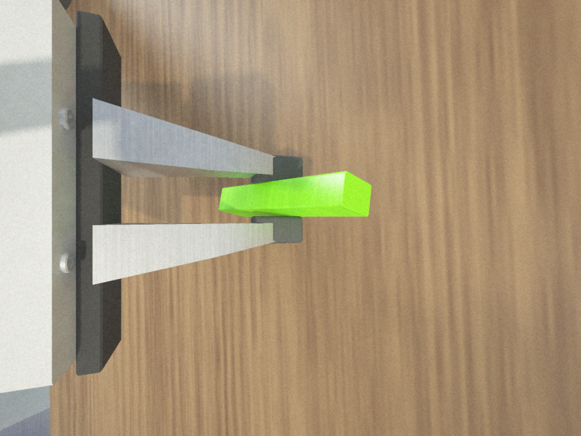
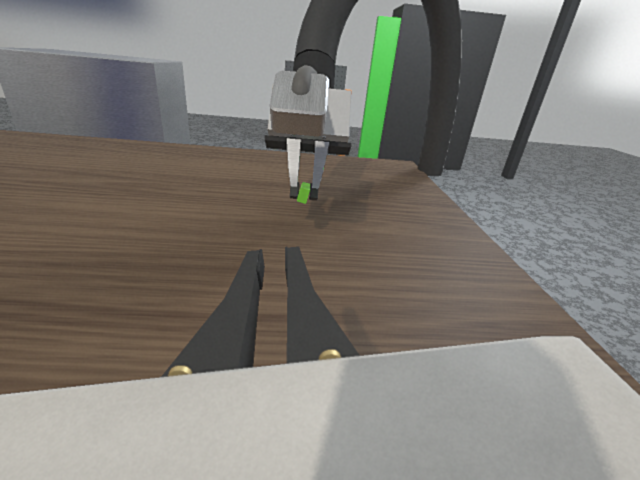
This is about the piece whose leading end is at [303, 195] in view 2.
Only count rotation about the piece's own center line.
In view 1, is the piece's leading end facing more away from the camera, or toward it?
toward
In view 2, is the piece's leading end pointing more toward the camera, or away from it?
toward
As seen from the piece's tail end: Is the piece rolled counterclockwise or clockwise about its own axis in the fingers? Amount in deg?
counterclockwise, 11 deg
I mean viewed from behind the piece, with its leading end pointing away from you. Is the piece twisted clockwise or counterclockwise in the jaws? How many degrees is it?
counterclockwise, 11 deg
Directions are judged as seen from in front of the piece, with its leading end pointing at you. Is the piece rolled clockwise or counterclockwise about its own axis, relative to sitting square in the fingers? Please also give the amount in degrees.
clockwise, 11 deg
